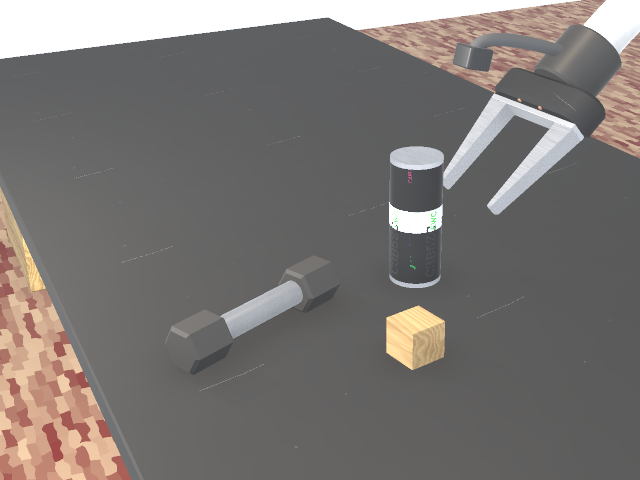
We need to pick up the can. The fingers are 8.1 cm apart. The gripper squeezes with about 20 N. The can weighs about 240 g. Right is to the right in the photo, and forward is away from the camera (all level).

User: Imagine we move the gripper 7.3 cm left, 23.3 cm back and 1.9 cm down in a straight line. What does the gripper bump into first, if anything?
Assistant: The can
